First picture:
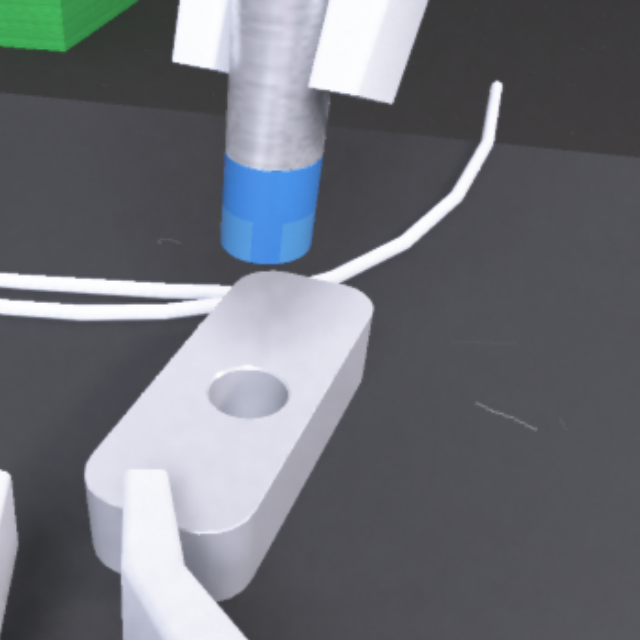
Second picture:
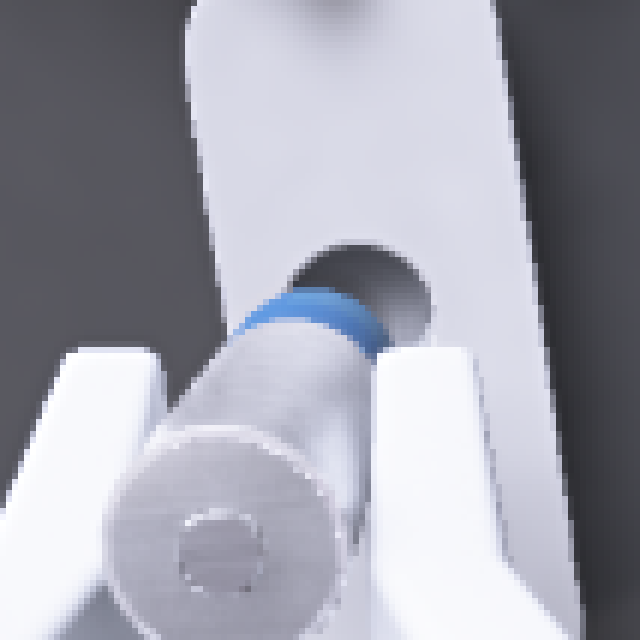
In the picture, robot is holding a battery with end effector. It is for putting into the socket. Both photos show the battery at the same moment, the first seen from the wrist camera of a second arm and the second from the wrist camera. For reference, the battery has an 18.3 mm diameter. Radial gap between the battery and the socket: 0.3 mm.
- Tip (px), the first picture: (265, 242)
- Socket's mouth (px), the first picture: (248, 391)
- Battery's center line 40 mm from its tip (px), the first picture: (284, 33)
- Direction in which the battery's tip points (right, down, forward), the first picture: [0.03, 0.73, 0.68]
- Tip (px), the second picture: (313, 375)
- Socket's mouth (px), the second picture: (358, 320)
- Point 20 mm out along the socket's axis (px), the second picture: (351, 349)
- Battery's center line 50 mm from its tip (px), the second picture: (250, 497)
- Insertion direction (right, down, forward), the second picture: [0.00, -0.15, 0.99]
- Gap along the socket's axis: 41.0 mm
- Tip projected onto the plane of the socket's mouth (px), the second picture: (333, 311)
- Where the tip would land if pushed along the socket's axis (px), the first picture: (256, 398)

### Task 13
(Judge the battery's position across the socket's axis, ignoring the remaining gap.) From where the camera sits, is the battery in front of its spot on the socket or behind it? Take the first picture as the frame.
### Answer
in front

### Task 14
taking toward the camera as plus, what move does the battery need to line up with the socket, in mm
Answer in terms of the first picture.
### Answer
-2.5 mm

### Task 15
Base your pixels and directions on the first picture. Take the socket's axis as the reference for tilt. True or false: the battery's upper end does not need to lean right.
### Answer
true

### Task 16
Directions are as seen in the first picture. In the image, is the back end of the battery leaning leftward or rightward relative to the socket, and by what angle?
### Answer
Rightward, 2°

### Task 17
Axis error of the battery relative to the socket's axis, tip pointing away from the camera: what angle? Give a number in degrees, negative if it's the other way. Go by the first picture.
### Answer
1
